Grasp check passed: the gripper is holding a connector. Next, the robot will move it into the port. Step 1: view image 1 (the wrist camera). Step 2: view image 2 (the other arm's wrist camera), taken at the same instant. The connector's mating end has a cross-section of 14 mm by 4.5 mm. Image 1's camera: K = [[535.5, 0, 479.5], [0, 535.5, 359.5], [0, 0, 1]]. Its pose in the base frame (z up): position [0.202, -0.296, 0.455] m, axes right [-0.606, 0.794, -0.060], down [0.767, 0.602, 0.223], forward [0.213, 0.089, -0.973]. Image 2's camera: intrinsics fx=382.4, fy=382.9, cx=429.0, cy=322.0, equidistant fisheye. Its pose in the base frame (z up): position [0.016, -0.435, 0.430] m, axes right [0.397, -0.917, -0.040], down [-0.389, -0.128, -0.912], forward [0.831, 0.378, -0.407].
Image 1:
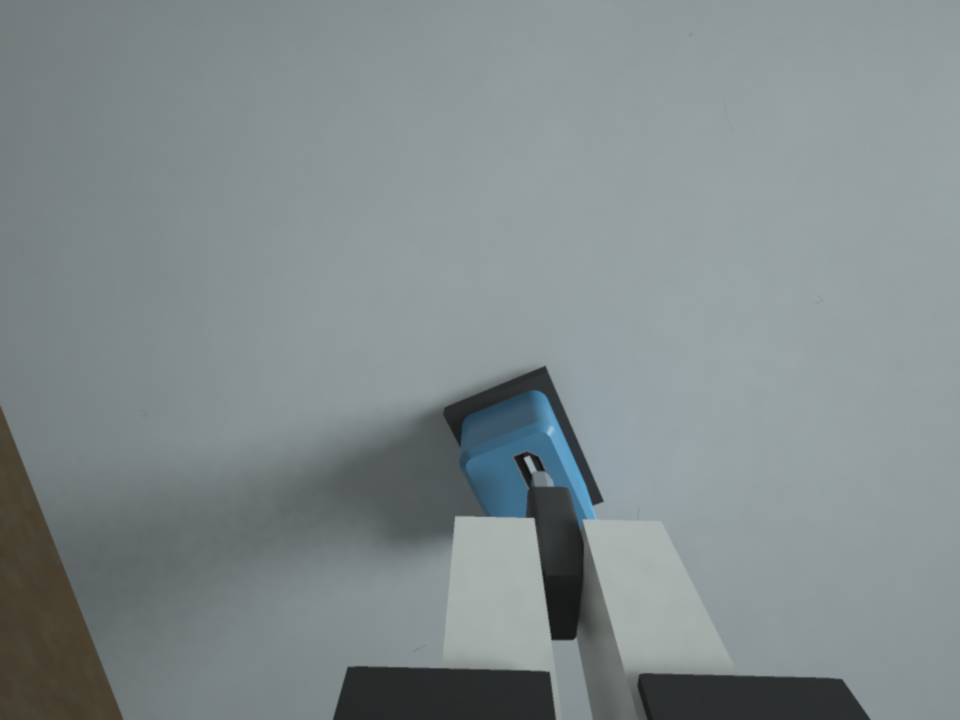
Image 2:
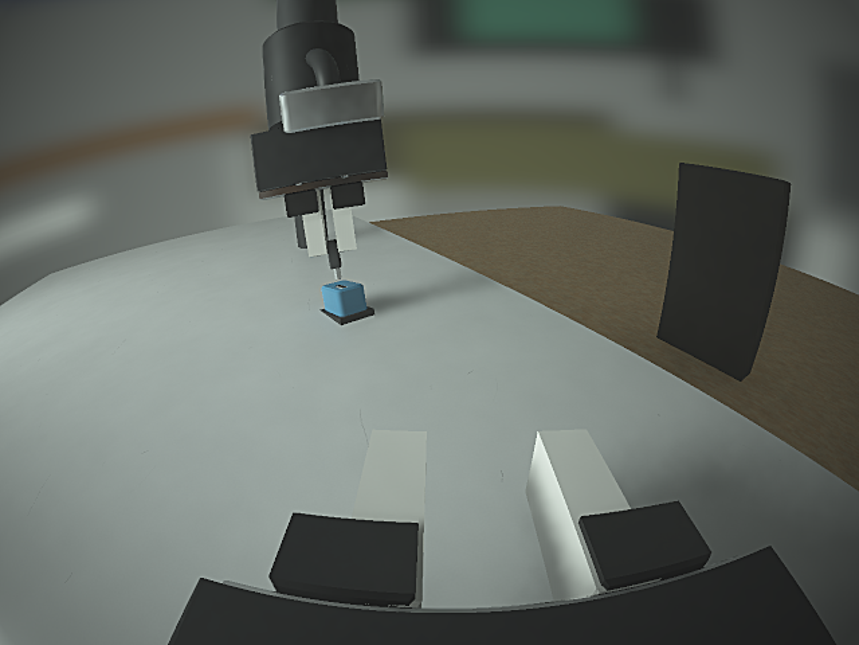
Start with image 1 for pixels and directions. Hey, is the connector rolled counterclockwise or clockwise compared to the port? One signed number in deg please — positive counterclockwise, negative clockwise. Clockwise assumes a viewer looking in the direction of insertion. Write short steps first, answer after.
Across its tip, its midline runs from [530, 497] to [550, 497]
Matched to the port, that would run from [531, 501] to [550, 494]
So it's rolled about 25° clockwise
So: -25
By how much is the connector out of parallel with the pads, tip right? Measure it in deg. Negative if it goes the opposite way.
-1
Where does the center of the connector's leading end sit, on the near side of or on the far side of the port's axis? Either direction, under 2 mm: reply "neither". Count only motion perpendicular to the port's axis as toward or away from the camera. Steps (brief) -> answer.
Image 1: tip at [540, 497], port at [536, 478]
Image 2: tip at [338, 278], port at [340, 286]
Let g be the gap along the axis, d the offset away from image 1's camera, and s the offset to the right in image 1
s ≈ 0.2 mm
In image 1 it looks 4.2 mm out along the axis: 0.53 g + 0.85 d = 4.2
In image 2 it looks 6.5 mm out along the axis: 0.98 g + 0.19 d - 0.03 s = 6.5
Solving: g = 6.5 mm, d = 0.9 mm
So: neither
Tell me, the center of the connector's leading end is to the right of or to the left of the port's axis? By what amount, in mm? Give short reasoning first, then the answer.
Tip at [540, 497], port at [536, 478]
Gap along the axis ≈ 6.4 mm
Pushed straight in, it lands at [537, 481]
Its miss has a component of 0.9 px right
Scale that way ≈ 4.32 px/mm
Offset = 0.9 / 4.32 = 0.2 mm
So: Right, 0.2 mm
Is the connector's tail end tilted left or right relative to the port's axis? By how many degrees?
Right, 1°
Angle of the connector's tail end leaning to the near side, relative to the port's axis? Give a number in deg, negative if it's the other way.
-3
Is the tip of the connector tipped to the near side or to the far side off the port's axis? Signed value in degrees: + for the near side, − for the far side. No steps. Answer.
+3
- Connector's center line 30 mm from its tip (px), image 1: [560, 606]
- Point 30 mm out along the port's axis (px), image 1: [551, 568]
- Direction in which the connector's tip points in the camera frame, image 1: [-0.01, -0.38, 0.93]
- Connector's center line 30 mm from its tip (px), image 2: [331, 240]
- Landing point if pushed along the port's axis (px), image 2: [339, 286]
